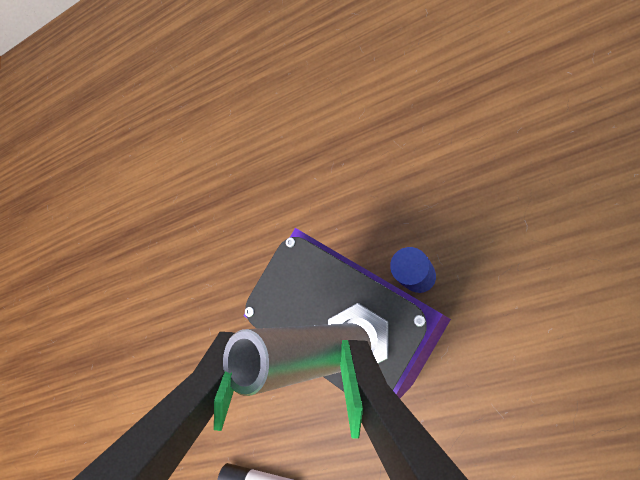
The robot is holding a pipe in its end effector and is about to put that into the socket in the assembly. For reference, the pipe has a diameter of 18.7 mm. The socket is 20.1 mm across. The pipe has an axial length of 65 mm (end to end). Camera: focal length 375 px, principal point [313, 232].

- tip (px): [351, 345]
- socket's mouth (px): [356, 338]
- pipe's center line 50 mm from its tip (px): [277, 356]
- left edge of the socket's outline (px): [336, 337]
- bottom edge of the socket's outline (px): [357, 359]
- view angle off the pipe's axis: 29°
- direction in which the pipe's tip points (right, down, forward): [0.57, 0.17, 0.81]

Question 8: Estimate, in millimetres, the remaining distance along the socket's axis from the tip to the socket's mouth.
Can't tell exactly from nearly end-on: about 9 to 29 mm. A side view would settle it.
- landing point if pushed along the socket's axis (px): [360, 340]

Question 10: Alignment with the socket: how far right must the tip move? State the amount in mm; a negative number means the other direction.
-2

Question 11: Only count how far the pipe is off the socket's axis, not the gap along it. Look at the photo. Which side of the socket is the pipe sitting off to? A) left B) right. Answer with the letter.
B

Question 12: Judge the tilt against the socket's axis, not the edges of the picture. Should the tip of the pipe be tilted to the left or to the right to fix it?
The tip should be tilted to the left.

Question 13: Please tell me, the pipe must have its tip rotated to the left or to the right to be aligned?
To the left.

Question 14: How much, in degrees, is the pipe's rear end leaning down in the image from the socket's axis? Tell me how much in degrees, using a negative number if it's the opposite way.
-1
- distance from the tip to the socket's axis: 2 mm
